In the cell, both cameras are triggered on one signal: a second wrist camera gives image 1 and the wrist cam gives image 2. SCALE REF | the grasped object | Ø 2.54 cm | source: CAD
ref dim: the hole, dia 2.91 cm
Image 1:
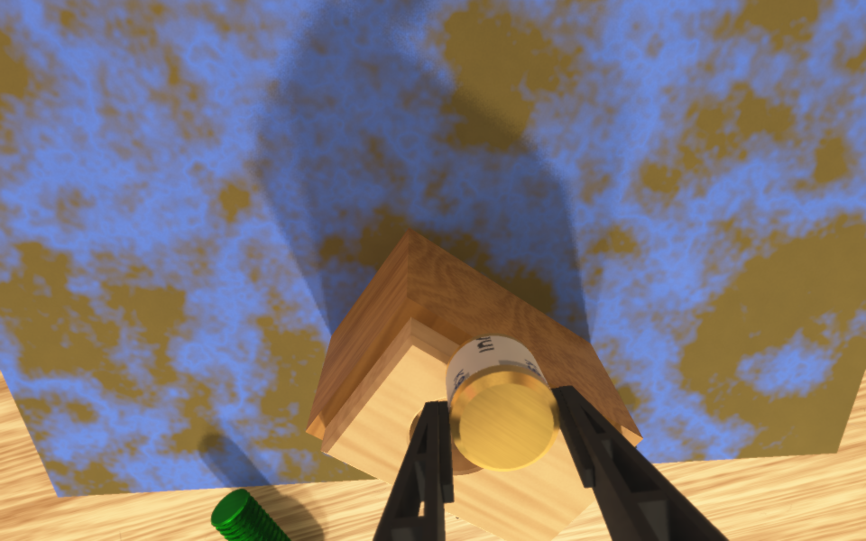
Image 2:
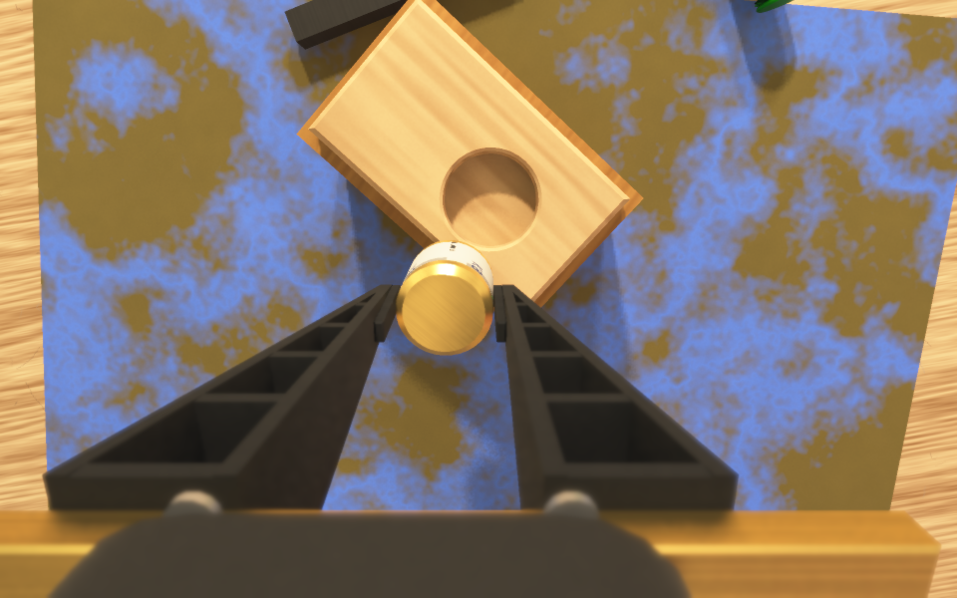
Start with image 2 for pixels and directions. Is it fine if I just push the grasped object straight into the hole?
No. Tilt the grasped object's rear end 11° up in the image, pivoting on its leading end. Shift the grasped object 11.7 mm right and 23.6 mm up in the image. Then push it straight in.
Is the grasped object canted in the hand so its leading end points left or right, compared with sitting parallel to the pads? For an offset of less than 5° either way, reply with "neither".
neither
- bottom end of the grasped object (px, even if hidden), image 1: (490, 373)
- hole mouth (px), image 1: (457, 436)
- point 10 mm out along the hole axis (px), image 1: (459, 461)
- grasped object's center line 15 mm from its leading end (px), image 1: (498, 398)
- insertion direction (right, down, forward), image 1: [-0.03, -0.41, 0.91]
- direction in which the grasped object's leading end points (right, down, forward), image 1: [-0.02, -0.23, 0.97]
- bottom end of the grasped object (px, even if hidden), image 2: (451, 279)
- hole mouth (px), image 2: (490, 200)
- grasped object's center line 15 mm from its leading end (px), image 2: (447, 295)
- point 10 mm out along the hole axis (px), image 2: (490, 199)
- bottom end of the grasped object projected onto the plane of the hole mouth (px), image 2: (452, 278)
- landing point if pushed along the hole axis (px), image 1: (489, 367)
